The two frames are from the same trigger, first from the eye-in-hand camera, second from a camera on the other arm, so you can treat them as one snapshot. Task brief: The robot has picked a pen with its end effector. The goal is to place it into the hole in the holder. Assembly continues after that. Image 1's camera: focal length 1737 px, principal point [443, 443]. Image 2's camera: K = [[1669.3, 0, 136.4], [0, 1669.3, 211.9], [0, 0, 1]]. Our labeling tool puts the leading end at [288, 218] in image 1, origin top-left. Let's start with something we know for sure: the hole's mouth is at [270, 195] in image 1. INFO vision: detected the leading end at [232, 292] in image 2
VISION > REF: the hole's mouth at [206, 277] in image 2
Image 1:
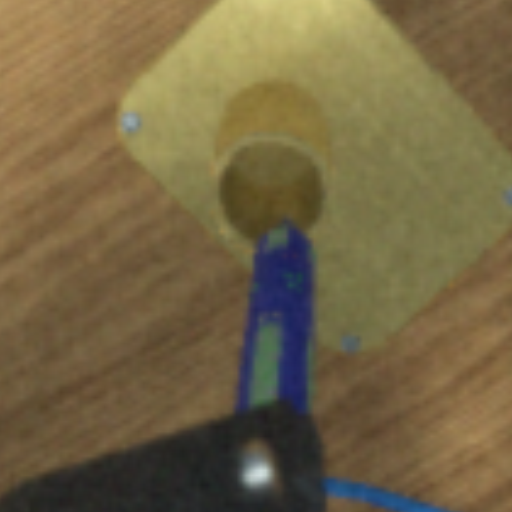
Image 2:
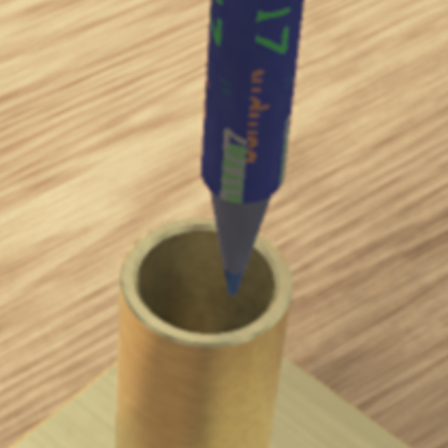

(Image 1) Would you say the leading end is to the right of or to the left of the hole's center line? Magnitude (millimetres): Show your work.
Leading end at [288, 218], hole at [270, 195]
Gap along the axis ≈ 1.3 mm
Pushed straight in, it lands at [288, 217]
Its miss has a component of 16.5 px to the right
Scale that way ≈ 6.0 px/mm
Offset = 16.5 / 6.0 = 2.8 mm
Answer: 2.8 mm right
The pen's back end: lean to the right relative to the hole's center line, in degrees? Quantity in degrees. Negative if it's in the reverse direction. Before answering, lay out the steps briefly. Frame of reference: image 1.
Leading end at [288, 218]
50 mm back along its center line: [280, 316]
If it were straight, that would be at [287, 305]
The difference has a component of 6.6 px to the left
At about 7.15 px/mm, that's 6.6 / 7.15 = 0.9 mm
Its back end leans asin(0.9 / 50) = 1° that way, so its leading end points to the right
Answer: -1
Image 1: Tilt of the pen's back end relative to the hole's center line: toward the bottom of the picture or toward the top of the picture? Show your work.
Leading end at [288, 218]
50 mm back along its center line: [280, 316]
If it were straight, that would be at [287, 305]
The difference has a component of 11.3 px toward the bottom of the picture
At about 6.84 px/mm, that's 11.3 / 6.84 = 1.7 mm
Its back end leans asin(1.7 / 50) = 2° that way, so its leading end points toward the top of the picture
Answer: down
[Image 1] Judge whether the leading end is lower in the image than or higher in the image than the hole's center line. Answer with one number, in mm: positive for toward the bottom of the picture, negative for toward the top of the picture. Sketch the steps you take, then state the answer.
Leading end at [288, 218], hole at [270, 195]
Gap along the axis ≈ 1.3 mm
Pushed straight in, it lands at [288, 217]
Its miss has a component of 21.9 px toward the bottom of the picture
Scale that way ≈ 5.87 px/mm
Offset = 21.9 / 5.87 = 3.7 mm
Answer: 3.7
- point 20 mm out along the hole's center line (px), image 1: [269, 224]
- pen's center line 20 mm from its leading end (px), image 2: [241, 181]
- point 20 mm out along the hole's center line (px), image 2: [216, 163]
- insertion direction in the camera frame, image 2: [-0.03, 0.69, 0.72]
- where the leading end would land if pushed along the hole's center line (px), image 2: [231, 299]
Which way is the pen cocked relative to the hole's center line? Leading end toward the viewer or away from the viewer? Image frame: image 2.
away
